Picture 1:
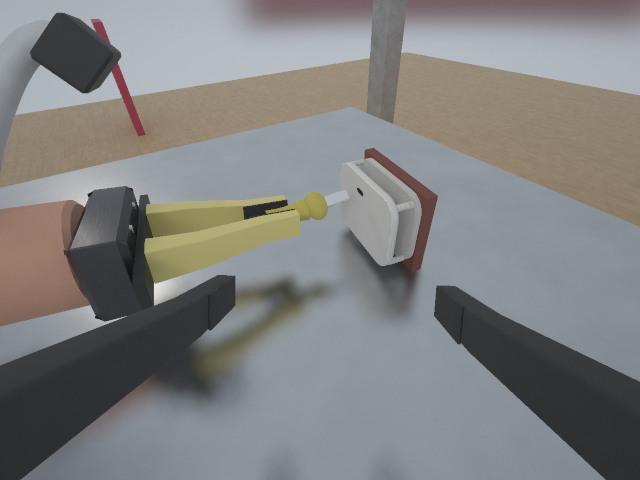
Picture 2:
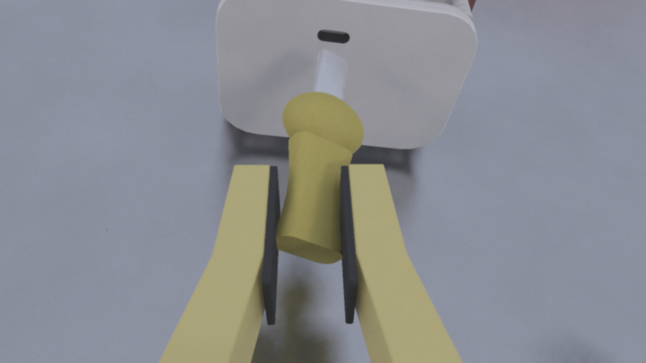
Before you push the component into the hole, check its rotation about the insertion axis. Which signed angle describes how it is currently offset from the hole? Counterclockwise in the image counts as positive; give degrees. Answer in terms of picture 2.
-25°

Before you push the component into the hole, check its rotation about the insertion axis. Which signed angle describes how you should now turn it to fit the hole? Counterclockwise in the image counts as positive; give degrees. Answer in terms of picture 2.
+25°

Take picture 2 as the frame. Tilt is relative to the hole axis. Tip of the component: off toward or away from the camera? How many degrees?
Toward, 8°

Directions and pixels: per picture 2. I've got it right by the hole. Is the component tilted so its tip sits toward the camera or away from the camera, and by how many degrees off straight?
Tip toward the camera, 8°

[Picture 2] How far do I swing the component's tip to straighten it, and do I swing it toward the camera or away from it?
8°, away from the camera

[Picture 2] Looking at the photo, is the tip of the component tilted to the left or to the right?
To the right.

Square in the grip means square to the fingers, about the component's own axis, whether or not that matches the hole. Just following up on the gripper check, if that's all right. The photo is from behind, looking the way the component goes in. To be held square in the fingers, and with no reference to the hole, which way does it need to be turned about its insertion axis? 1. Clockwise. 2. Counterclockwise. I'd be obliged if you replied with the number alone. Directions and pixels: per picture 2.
2

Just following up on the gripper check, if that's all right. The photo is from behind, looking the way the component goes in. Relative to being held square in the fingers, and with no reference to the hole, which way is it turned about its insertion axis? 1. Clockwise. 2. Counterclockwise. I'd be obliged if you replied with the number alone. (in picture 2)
1

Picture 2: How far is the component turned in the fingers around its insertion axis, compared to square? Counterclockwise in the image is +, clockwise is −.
-30°
